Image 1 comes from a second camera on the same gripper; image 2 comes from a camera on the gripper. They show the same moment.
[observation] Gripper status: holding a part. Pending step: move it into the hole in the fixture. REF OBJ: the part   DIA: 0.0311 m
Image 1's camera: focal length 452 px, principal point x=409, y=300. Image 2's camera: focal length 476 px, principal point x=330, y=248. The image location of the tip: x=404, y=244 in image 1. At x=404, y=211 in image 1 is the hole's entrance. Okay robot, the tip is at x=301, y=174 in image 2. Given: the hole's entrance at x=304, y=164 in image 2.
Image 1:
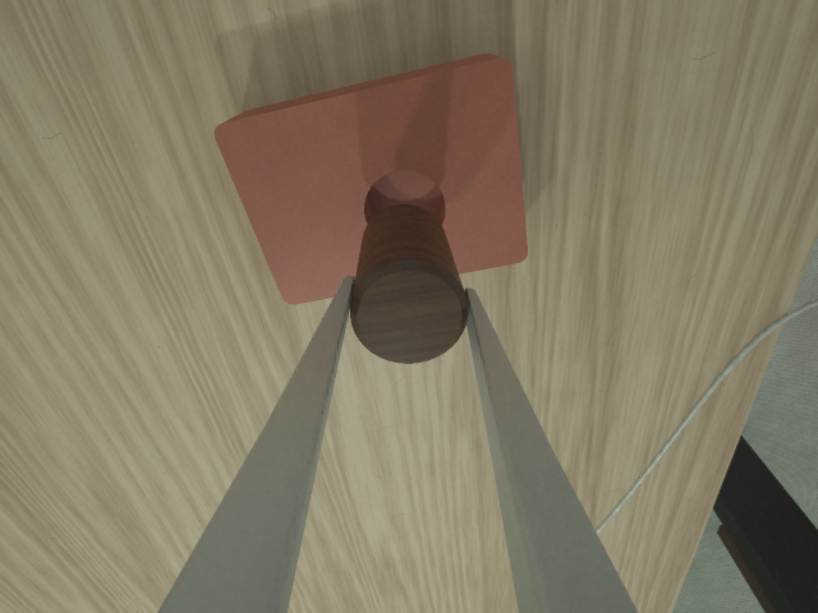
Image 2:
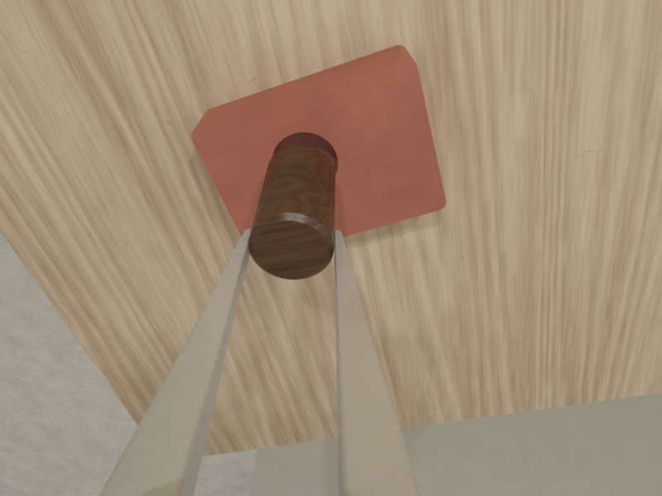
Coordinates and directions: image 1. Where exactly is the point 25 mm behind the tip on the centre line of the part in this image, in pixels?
x=406, y=271
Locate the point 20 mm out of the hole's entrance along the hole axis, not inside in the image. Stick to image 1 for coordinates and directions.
x=404, y=230
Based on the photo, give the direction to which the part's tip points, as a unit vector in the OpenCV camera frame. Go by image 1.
[-0.03, -0.45, 0.89]
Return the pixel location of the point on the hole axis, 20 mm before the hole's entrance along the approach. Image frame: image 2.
x=303, y=181
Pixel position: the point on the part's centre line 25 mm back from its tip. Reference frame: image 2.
x=297, y=204
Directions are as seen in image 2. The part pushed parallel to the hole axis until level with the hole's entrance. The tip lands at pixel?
x=303, y=155
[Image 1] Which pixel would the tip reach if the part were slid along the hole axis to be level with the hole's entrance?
x=404, y=222
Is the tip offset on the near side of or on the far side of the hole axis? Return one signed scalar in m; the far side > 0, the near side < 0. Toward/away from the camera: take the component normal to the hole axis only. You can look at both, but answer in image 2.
-0.005
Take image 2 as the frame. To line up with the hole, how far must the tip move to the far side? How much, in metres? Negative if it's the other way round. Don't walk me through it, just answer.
+0.005
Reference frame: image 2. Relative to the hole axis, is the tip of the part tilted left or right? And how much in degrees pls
1° right
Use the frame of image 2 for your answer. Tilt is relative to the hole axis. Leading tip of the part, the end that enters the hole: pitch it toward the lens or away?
Away
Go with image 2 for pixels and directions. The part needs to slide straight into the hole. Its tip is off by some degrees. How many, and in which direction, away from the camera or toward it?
5 degrees, toward the camera.
